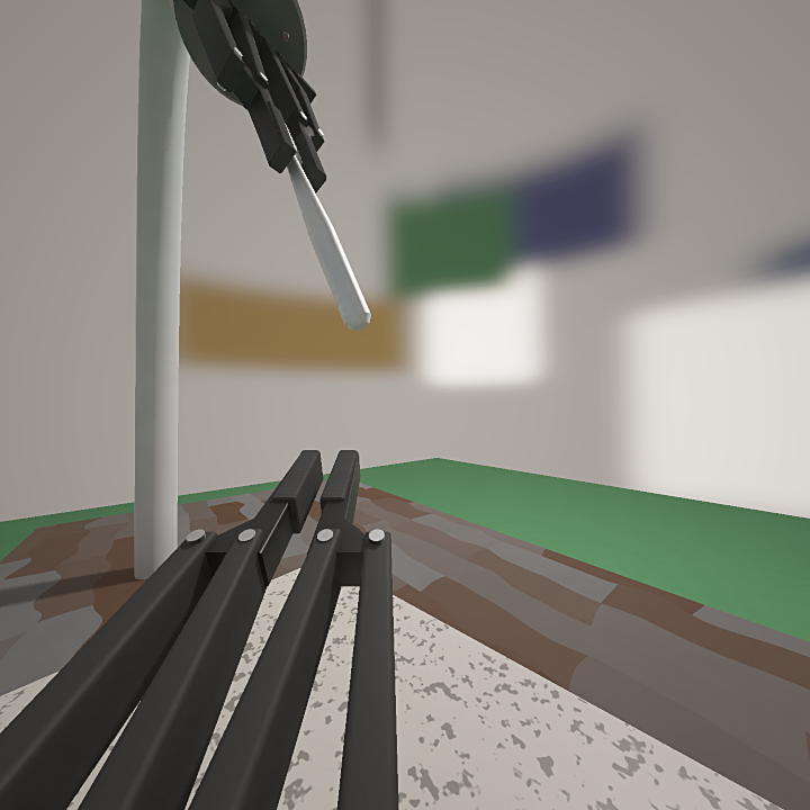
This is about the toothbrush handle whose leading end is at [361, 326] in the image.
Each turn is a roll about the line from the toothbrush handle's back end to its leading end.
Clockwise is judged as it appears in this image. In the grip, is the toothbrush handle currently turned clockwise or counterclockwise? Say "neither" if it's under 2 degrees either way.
Clockwise
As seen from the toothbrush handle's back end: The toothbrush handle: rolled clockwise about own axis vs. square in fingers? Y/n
No
